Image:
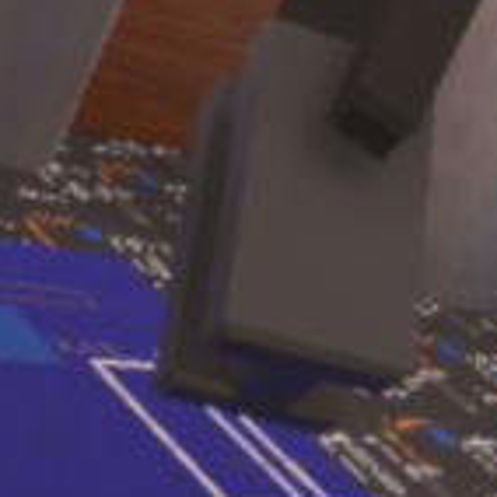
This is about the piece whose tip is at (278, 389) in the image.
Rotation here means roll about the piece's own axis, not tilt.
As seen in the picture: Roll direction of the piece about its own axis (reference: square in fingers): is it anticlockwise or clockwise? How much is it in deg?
Anticlockwise, 8°

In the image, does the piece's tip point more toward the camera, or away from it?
Toward
